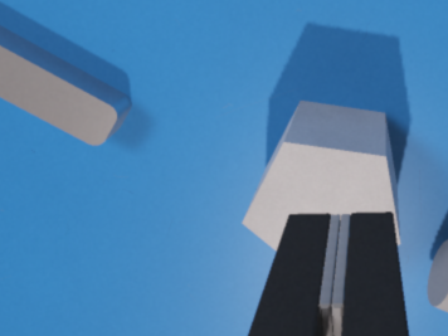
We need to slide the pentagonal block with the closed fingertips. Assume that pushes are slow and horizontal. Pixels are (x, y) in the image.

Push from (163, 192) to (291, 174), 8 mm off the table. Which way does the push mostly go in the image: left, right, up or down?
right

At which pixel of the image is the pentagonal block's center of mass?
(330, 182)

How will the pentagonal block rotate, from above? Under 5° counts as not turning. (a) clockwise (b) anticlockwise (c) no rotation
c
